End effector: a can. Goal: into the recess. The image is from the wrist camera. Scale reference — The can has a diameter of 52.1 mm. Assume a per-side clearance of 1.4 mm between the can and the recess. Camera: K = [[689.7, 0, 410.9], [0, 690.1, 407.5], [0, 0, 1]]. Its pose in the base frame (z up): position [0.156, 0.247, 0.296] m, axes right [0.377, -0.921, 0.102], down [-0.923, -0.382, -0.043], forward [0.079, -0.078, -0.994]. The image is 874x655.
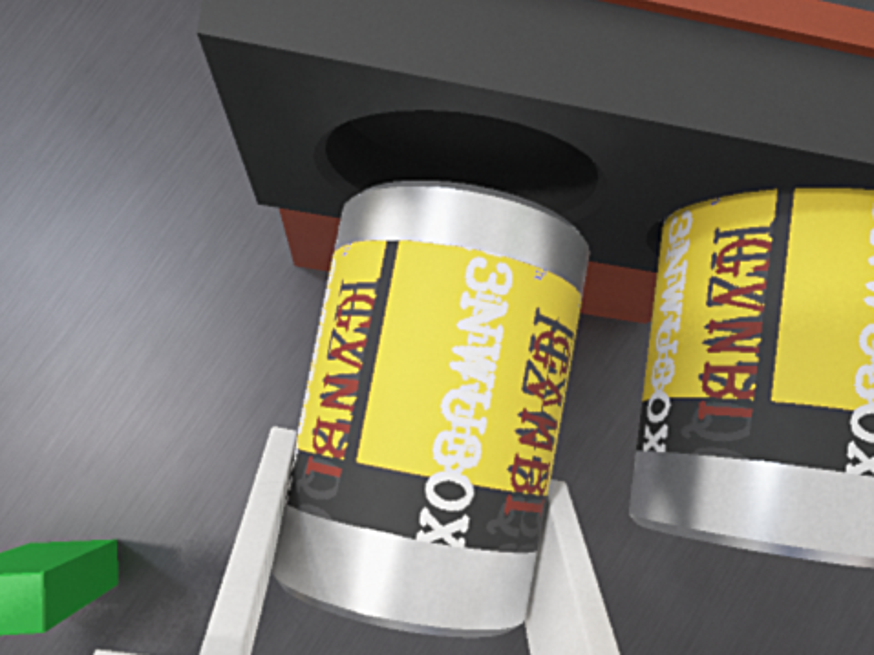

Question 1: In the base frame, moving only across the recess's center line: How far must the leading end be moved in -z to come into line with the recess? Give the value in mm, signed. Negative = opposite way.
-5.8
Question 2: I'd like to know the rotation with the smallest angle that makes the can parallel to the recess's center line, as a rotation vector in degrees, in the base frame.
[0, 0, 3]
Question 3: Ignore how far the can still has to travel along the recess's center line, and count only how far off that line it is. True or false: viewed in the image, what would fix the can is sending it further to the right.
False
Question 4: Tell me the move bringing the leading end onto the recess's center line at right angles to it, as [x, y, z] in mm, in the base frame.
[-0.9, 3.5, 5.8]
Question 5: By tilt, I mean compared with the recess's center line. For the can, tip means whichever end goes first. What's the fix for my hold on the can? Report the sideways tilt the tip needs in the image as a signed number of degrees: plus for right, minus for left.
-3°
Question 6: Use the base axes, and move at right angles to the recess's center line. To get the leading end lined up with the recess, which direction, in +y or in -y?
+y
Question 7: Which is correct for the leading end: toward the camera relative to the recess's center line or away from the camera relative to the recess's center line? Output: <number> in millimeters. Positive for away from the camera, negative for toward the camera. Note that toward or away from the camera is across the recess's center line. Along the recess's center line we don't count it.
6.2
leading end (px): (465, 229)
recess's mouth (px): (458, 183)
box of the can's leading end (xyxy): [354, 181, 580, 266]
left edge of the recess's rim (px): (325, 166)
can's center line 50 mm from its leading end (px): (422, 462)
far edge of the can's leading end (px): (460, 261)
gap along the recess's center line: 7.2 mm
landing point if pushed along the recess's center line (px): (470, 196)
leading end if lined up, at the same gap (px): (453, 217)
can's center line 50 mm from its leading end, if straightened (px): (433, 464)
